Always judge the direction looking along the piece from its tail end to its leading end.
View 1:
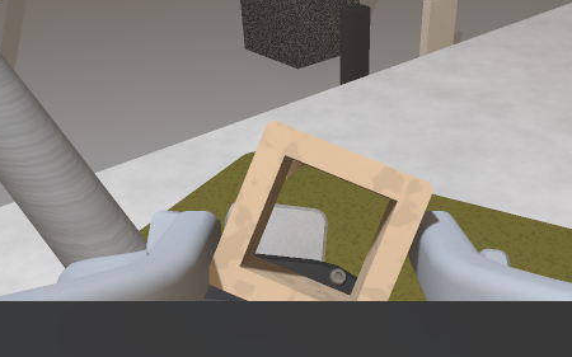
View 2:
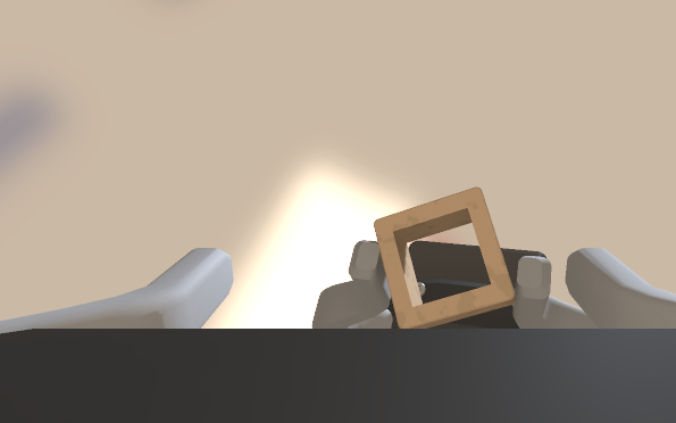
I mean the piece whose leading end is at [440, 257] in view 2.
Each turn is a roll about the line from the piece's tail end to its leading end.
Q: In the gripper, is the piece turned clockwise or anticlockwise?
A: Clockwise
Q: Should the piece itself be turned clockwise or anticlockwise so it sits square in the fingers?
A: Anticlockwise
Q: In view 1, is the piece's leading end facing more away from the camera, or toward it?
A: Away
